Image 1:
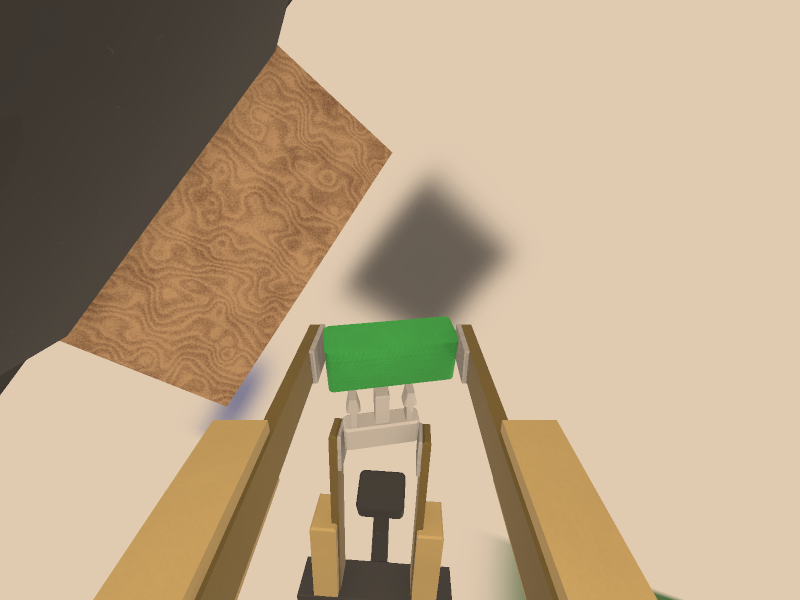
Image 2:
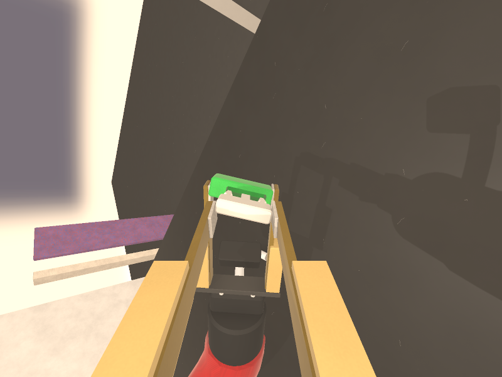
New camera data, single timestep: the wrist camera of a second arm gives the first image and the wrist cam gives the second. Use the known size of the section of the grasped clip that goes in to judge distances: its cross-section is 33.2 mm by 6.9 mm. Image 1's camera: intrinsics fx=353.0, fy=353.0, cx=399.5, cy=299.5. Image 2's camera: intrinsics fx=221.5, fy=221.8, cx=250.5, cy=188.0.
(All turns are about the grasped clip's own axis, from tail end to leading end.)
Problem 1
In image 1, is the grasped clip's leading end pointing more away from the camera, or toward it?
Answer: Toward
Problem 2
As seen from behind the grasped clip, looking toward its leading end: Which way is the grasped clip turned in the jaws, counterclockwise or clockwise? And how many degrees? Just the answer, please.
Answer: Clockwise, 13°
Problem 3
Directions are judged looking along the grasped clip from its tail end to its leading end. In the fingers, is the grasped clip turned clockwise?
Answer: Yes
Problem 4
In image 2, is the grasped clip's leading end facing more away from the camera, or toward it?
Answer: Away
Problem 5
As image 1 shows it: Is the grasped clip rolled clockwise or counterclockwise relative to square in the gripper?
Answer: Counterclockwise
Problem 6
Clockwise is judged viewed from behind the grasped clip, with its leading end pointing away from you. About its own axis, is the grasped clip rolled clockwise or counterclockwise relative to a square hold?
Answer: Clockwise
